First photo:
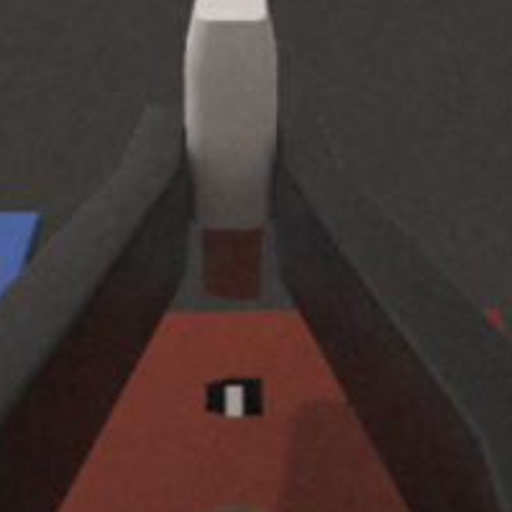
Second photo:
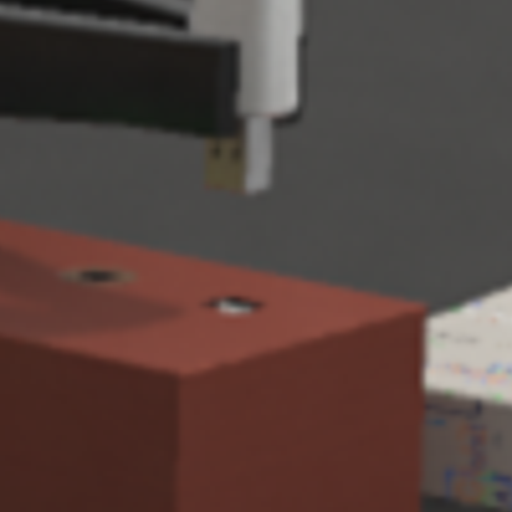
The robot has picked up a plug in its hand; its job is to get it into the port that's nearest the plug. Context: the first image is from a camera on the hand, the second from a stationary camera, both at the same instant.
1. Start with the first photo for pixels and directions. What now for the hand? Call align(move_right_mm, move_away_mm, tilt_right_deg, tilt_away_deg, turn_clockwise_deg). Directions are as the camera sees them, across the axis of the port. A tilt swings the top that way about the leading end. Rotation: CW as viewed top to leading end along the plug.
align(0.2, 0.0, 0, 0, 0)
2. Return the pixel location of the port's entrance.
(234, 396)
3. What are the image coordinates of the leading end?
(232, 283)
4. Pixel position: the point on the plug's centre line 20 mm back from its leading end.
(231, 143)
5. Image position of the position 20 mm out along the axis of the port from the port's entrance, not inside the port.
(233, 270)
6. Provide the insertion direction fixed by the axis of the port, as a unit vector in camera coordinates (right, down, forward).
[0.00, 0.89, 0.46]
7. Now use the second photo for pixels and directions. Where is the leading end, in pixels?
(239, 186)
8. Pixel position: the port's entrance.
(234, 304)
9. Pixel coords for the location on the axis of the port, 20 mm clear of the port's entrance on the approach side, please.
(239, 174)
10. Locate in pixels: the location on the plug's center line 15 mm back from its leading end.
(243, 88)
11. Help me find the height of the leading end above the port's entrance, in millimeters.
18.1 mm
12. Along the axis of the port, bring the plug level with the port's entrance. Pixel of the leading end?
(235, 304)
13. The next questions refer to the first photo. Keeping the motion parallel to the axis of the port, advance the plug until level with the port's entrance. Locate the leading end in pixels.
(232, 396)
